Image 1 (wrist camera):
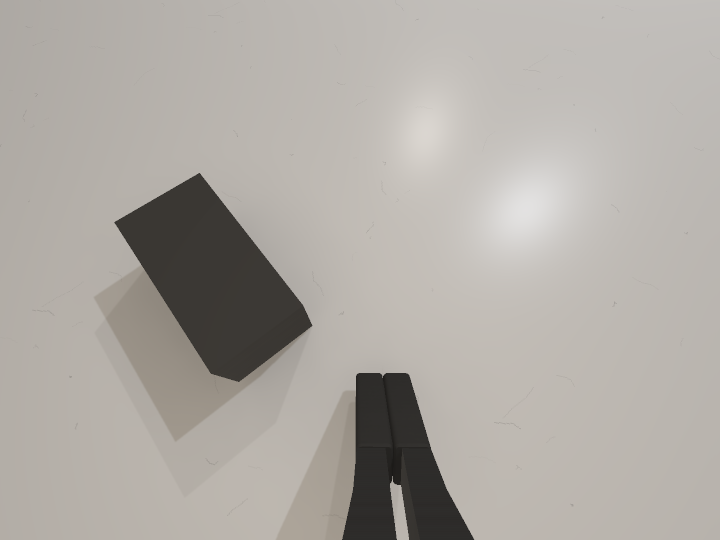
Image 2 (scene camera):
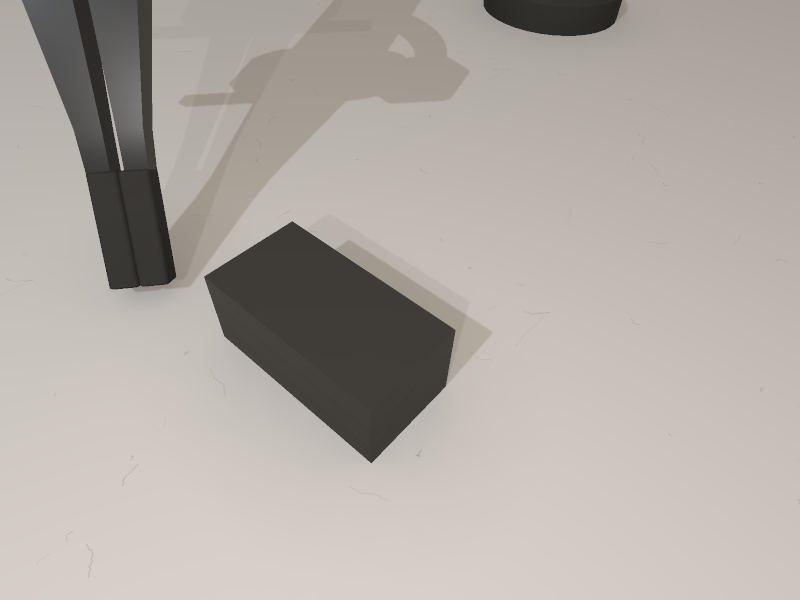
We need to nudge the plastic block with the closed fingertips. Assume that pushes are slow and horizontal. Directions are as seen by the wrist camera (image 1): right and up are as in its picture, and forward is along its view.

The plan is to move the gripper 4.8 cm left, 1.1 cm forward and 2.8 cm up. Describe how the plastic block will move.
It slides along with almost no turn.
